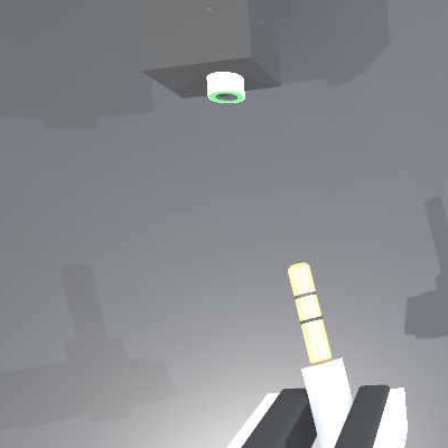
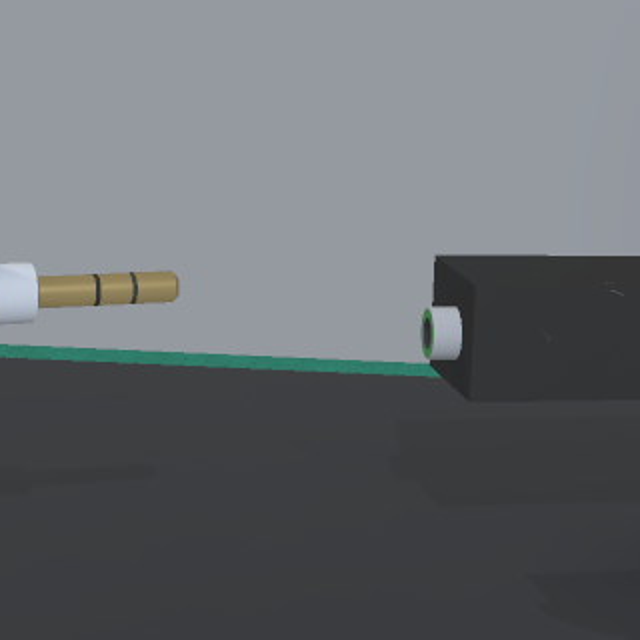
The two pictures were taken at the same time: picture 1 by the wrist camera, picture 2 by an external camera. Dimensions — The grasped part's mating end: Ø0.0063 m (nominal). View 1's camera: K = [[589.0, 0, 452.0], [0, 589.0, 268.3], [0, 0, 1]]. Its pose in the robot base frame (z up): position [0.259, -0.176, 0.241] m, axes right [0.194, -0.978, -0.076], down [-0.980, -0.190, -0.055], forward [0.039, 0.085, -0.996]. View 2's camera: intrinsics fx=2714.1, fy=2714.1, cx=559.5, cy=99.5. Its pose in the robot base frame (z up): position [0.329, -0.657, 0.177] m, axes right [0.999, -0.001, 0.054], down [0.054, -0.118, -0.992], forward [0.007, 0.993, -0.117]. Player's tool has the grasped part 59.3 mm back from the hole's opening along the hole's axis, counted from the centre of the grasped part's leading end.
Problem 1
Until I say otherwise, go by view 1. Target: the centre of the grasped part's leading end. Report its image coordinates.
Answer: (297, 264)
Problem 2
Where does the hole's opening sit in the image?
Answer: (226, 97)
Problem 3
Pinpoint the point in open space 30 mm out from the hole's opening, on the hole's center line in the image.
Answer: (233, 186)
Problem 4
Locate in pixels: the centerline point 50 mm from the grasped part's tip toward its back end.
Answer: (338, 430)
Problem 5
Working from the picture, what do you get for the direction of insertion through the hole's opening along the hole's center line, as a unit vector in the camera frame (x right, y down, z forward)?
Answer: [-0.09, -0.99, 0.06]
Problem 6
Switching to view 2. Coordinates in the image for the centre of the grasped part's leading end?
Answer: (176, 286)
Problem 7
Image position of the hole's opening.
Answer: (427, 333)
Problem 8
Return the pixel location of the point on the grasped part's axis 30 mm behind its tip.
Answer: (30, 292)
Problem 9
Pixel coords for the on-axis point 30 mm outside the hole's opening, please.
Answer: (291, 334)
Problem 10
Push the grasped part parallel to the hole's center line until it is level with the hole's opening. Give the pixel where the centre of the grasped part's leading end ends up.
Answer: (459, 285)
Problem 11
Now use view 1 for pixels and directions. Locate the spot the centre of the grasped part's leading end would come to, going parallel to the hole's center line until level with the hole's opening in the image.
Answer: (282, 69)
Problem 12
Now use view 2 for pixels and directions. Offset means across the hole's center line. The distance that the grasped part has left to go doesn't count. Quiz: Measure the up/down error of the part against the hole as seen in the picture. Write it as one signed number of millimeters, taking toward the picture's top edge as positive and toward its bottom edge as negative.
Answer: +10.1 mm
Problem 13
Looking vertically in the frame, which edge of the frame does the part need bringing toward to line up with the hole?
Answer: The bottom edge
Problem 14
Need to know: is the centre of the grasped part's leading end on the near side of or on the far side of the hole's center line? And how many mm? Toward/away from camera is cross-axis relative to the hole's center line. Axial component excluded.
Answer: Near side, 27.4 mm
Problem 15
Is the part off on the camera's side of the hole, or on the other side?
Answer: the camera's side
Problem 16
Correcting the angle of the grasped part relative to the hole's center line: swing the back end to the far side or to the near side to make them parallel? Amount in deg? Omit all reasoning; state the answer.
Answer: Far side, 9°
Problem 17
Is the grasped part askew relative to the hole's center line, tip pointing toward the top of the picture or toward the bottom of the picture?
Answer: Up
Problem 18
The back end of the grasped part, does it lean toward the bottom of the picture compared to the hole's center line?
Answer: Yes
